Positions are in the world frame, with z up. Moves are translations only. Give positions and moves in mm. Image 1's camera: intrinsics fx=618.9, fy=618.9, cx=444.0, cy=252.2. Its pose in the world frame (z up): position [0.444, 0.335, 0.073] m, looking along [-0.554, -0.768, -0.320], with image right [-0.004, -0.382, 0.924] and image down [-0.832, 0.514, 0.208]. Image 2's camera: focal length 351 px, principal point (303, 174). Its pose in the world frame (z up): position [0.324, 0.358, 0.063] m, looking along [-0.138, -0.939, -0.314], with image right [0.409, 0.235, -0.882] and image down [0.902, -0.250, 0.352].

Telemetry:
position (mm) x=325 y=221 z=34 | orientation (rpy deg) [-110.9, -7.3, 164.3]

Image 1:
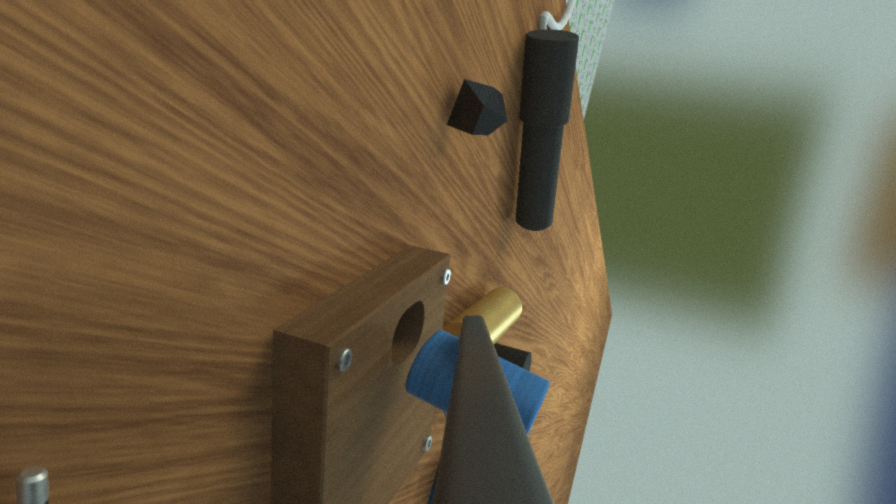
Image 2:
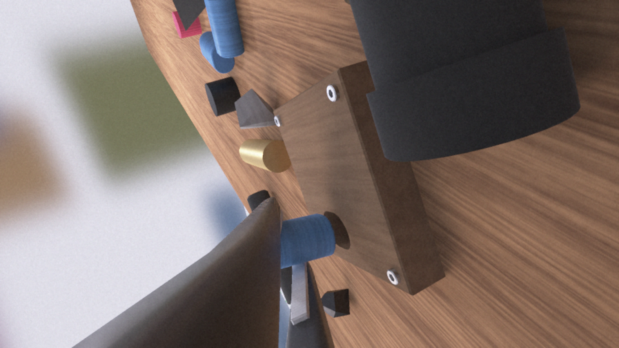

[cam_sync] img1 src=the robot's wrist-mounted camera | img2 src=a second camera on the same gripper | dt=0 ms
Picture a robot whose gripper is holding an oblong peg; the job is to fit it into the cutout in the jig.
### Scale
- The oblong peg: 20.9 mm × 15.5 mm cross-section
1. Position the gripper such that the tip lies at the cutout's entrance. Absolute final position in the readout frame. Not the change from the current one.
x=326 y=214 z=26

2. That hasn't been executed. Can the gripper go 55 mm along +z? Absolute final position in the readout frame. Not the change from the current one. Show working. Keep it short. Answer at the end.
Now at x=325 y=221 z=34
Move by x=0 y=0 z=55
x: 325 + 0 = 325
y: 221 + 0 = 221
z: 34 + 55 = 89
So: x=325 y=221 z=89

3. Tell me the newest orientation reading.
[-110.9, -7.3, 164.3]
